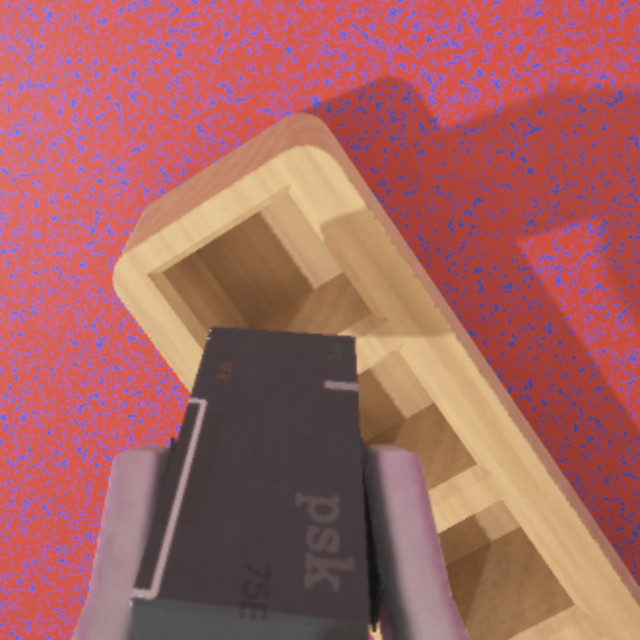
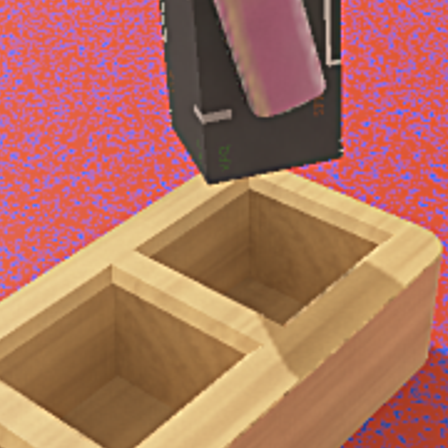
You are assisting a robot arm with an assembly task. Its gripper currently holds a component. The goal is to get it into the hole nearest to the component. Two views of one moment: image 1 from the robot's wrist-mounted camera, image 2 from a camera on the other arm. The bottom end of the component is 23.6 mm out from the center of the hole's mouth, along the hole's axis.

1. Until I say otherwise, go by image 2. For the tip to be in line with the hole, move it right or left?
Right
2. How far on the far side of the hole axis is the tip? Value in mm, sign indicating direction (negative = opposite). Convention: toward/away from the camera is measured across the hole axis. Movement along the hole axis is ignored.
-4
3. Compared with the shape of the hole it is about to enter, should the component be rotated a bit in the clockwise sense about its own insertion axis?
No
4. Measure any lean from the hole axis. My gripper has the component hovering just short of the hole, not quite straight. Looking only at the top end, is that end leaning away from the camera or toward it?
Away from the camera.
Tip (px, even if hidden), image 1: (281, 392)
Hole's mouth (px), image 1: (267, 297)
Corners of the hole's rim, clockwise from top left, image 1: (160, 276), (288, 196), (374, 318), (246, 394)
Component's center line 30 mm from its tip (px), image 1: (263, 562)
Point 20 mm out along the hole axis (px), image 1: (265, 358)
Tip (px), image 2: (253, 143)
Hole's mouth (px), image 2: (264, 242)
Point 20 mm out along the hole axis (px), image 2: (268, 150)
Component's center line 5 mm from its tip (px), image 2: (252, 117)
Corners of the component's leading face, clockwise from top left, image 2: (174, 129), (292, 106), (338, 158), (210, 185)
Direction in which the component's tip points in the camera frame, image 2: [0.09, 0.87, 0.49]
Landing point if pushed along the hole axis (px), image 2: (250, 254)
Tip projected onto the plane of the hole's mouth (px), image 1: (280, 315)
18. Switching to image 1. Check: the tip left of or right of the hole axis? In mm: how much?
Right, 3 mm
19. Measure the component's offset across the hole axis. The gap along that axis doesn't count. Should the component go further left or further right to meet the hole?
left
